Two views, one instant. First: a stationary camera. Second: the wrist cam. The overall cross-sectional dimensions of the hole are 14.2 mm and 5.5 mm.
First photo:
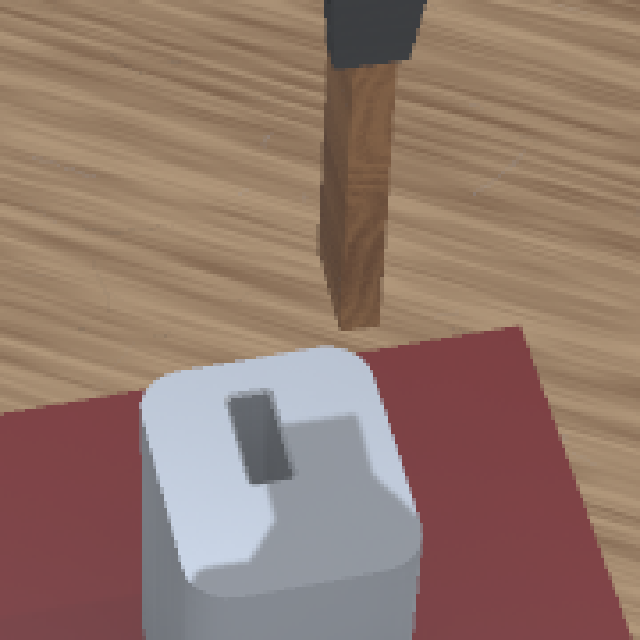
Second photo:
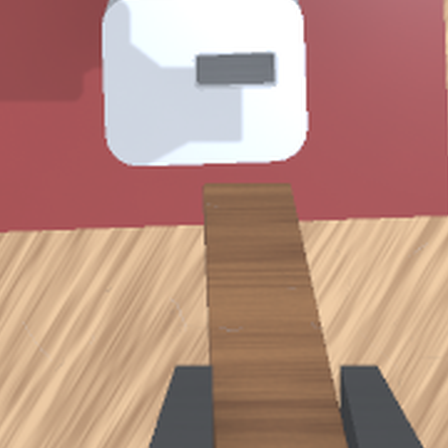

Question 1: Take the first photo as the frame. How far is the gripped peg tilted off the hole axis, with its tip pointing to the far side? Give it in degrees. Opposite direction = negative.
-1
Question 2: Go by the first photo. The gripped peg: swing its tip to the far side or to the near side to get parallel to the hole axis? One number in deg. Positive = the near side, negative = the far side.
-1
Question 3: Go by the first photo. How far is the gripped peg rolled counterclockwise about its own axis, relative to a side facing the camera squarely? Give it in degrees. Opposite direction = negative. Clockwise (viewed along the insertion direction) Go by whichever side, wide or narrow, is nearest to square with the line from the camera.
14
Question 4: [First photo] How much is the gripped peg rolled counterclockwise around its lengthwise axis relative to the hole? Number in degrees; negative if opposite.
-2
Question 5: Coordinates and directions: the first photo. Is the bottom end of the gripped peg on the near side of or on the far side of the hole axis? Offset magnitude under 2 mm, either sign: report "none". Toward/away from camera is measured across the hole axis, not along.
Far side
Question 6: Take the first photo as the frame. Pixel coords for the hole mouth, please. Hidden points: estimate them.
(260, 435)
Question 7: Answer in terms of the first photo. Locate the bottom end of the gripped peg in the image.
(348, 287)
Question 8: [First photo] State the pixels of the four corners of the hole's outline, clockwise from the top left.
(227, 397), (268, 390), (293, 475), (251, 482)
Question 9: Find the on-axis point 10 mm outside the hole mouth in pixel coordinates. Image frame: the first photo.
(261, 388)
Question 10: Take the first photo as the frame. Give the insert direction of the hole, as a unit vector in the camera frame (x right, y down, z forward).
[-0.03, 0.64, 0.77]
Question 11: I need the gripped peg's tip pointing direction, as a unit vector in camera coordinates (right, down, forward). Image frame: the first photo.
[-0.02, 0.66, 0.75]
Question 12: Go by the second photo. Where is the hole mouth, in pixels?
(235, 70)
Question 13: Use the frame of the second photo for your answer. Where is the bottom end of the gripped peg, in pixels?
(247, 199)
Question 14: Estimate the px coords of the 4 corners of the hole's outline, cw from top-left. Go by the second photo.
(196, 56), (273, 53), (275, 84), (197, 87)
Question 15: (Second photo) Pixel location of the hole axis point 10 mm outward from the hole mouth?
(237, 90)
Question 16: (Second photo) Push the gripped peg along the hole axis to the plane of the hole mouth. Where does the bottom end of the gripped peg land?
(241, 130)
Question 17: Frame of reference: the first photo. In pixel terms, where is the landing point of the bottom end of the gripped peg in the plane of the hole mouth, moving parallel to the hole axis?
(340, 417)
